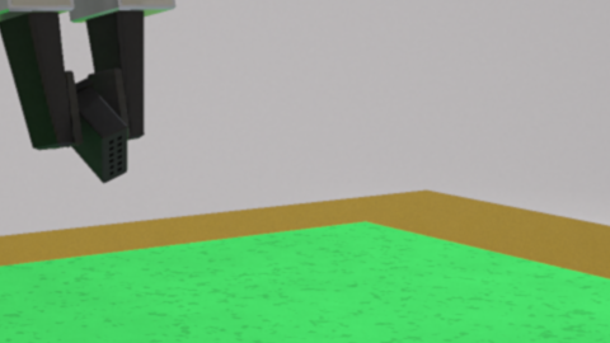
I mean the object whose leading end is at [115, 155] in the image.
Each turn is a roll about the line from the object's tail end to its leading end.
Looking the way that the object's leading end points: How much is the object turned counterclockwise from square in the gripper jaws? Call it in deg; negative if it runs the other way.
-26
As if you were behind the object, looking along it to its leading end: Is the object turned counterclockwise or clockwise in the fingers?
Clockwise
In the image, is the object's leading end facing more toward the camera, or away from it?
Toward
